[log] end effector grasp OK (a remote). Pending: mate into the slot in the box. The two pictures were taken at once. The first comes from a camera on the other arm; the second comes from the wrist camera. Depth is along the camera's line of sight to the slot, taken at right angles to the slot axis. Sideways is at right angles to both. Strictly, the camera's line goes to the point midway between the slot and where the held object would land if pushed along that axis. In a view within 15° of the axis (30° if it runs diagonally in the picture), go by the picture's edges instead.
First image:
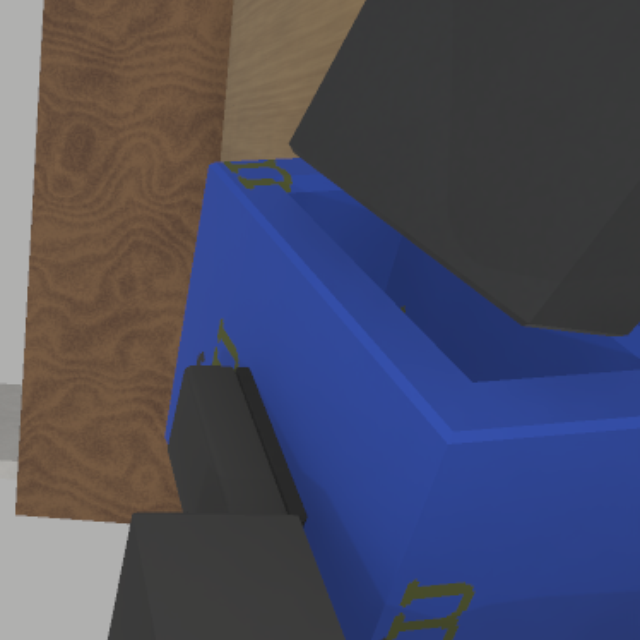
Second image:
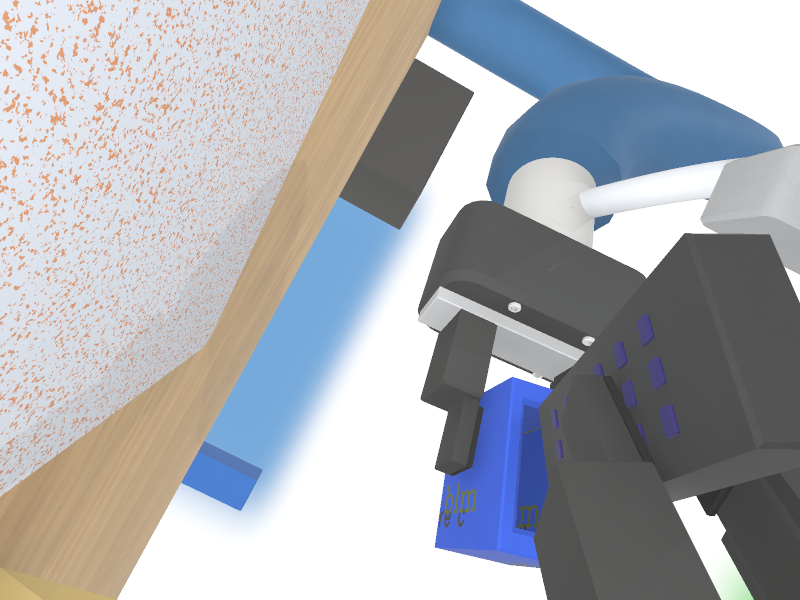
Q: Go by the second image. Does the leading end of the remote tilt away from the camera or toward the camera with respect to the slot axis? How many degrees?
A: Away, 16°
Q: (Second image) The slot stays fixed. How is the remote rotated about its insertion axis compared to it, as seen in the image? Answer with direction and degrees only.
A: counterclockwise 11 degrees
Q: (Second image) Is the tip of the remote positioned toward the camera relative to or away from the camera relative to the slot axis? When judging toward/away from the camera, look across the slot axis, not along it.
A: Away
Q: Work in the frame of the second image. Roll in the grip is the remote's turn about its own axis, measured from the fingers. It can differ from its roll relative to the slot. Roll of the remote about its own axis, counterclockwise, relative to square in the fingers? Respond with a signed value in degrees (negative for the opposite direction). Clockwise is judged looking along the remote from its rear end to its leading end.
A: 0
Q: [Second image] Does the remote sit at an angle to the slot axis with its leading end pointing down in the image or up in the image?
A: Down
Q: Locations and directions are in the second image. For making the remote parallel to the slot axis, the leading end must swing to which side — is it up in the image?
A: Yes
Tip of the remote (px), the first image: [433, 233]
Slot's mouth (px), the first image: [444, 254]
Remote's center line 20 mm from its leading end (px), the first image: [554, 51]
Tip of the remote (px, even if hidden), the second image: [566, 462]
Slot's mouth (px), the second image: [547, 468]
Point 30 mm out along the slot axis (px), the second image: [611, 455]
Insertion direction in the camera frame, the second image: [-0.31, 0.41, 0.86]
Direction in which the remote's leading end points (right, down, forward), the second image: [-0.01, 0.48, 0.88]
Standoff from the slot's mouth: 4.2 mm
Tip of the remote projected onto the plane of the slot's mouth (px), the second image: [559, 463]
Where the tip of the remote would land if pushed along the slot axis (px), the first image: [422, 268]
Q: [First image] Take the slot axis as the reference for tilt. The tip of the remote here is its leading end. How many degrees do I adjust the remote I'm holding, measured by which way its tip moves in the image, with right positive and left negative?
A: 14°
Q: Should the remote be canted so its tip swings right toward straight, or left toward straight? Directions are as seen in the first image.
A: Right
